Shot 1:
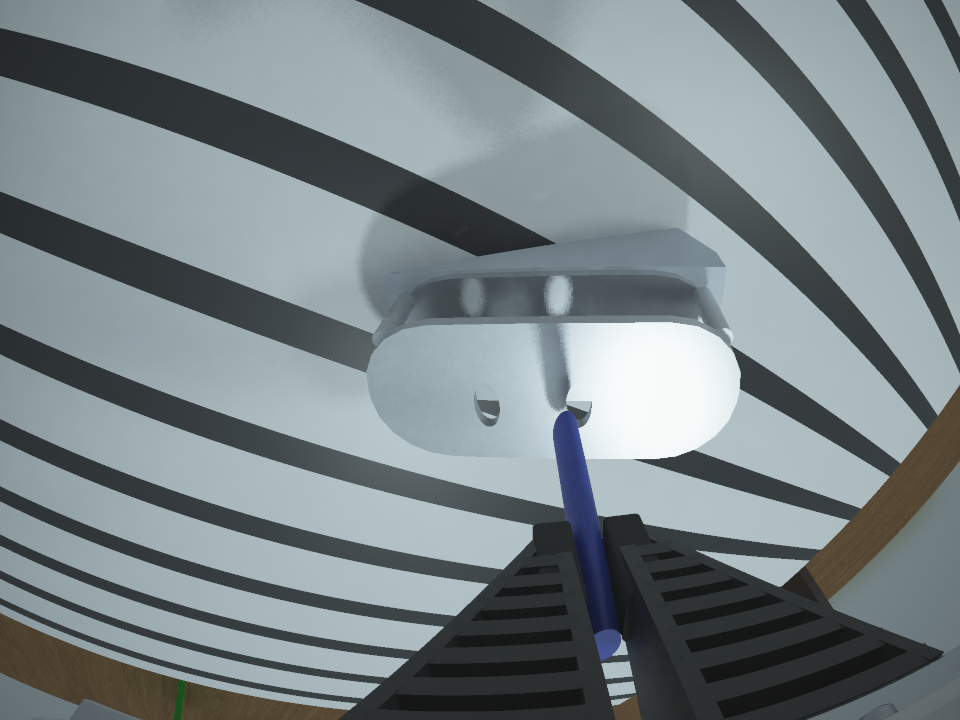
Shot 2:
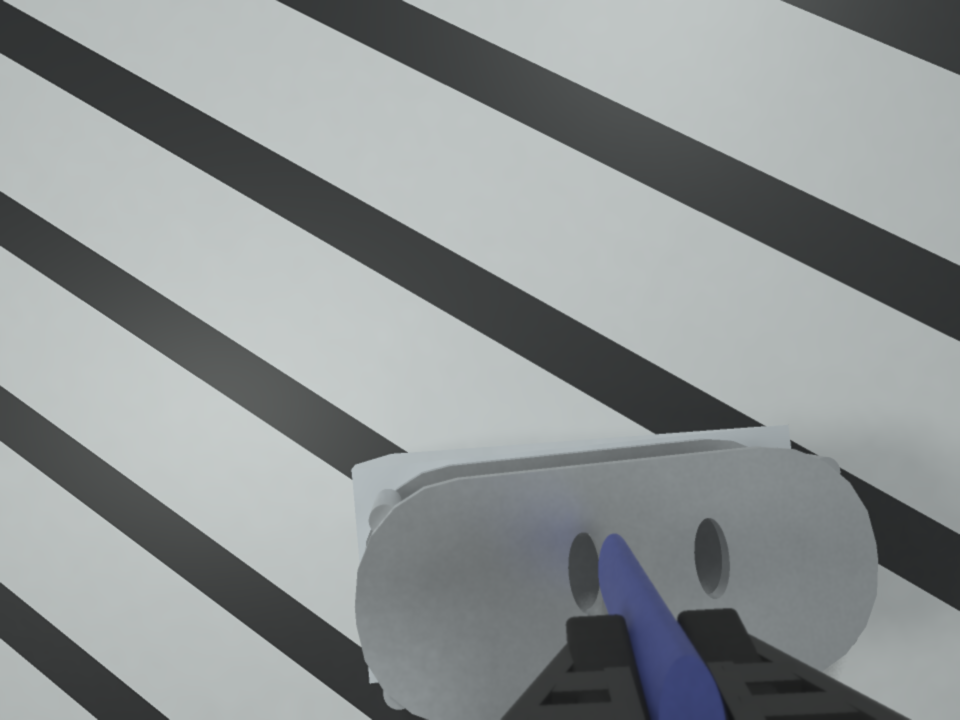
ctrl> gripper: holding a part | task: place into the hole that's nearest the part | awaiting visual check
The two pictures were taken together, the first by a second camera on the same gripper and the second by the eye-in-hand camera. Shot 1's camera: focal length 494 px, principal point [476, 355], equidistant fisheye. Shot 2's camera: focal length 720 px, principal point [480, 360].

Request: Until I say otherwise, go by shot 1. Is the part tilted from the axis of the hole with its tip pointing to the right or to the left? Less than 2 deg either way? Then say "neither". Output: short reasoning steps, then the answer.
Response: Tip at [565, 433]
30 mm back along its center line: [587, 550]
If it were straight, that would be at [559, 552]
The difference has a component of 27.9 px to the right
At about 5.88 px/mm, that's 27.9 / 5.88 = 4.7 mm
Its tail end leans asin(4.7 / 30) = 9° that way, so its tip points to the left
Answer: Left
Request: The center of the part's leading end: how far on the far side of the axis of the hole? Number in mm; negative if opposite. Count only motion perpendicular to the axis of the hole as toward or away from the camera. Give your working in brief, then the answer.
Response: Shot 1: tip at [565, 433], hole at [578, 406]
Shot 2: tip at [617, 576], hole at [586, 573]
Let g be the gap along the axis, d the offset away from shot 1's camera, and s the offset to the right in shot 1
s ≈ -2.8 mm
In shot 1 it looks 5.8 mm out along the axis: 0.64 g + 0.77 d + 0.02 s = 5.8
In shot 2 it looks 3.4 mm out along the axis: 0.33 g - 0.72 d - 0.61 s = 3.4
Solving: g = 7.7 mm, d = 1.2 mm
Answer: +1.2
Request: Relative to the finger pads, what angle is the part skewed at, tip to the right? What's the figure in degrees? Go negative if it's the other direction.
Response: 0
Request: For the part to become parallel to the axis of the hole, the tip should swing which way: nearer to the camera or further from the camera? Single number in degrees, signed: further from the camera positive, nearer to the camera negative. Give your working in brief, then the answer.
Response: If it were straight, the part would be seen about 43° from end-on
It's seen about 43° from end-on
Its tail end leans 43 - 43 = 0°
Answer: 0
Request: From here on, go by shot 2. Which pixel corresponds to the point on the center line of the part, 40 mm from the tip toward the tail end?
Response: [672, 690]
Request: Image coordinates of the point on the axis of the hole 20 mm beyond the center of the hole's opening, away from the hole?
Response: [623, 610]
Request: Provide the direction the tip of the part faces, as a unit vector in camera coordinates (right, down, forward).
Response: [0.06, 0.03, 1.00]
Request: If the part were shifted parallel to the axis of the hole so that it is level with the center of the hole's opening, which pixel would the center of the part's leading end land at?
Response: [603, 563]
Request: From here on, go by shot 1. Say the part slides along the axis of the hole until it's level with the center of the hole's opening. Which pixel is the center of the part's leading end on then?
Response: [566, 410]
